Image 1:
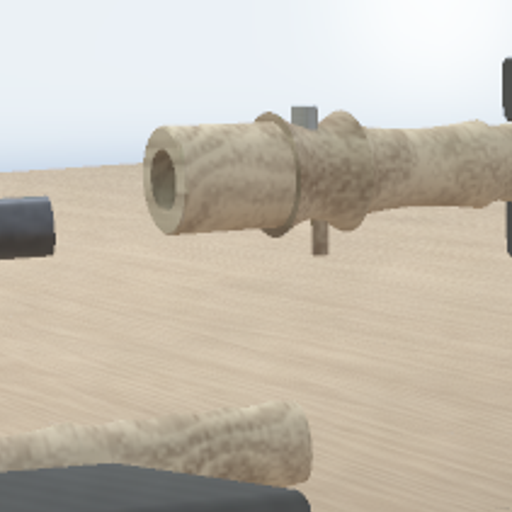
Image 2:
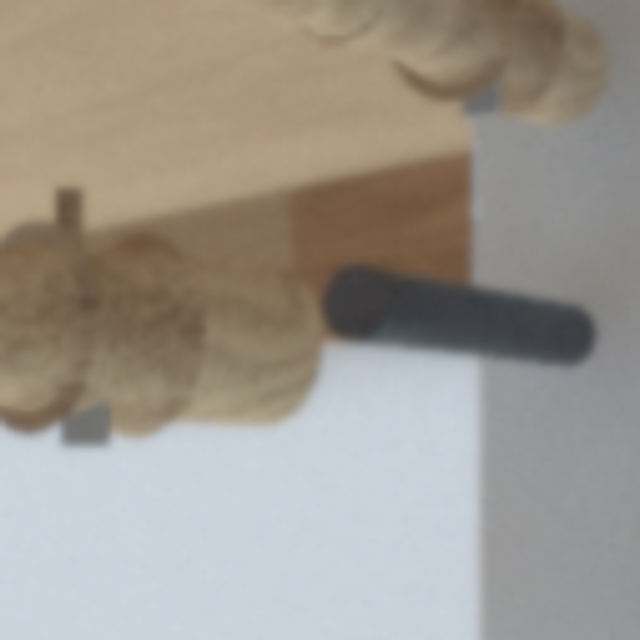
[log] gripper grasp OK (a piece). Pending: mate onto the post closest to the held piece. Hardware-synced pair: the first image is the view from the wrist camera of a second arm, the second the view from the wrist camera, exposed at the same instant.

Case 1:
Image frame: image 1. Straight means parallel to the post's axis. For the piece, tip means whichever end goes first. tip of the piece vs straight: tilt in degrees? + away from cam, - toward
-10°
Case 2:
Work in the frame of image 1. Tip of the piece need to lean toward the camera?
No
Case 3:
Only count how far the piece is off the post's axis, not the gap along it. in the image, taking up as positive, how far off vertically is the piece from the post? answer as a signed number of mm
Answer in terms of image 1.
+4 mm
